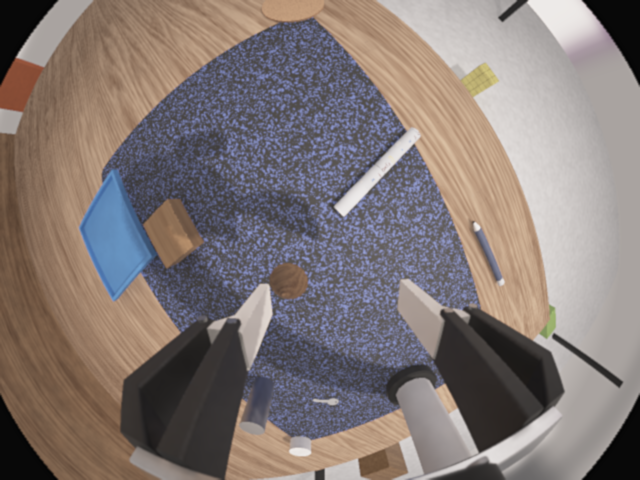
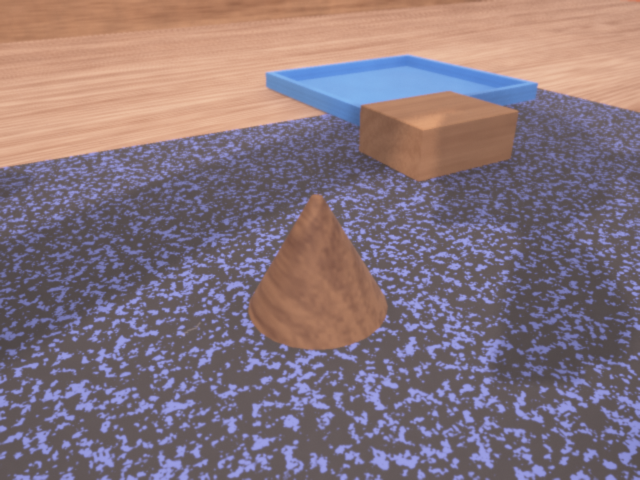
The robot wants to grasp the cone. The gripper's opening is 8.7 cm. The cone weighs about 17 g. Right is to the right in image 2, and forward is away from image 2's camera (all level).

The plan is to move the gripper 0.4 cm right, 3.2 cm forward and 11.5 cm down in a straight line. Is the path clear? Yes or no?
Yes
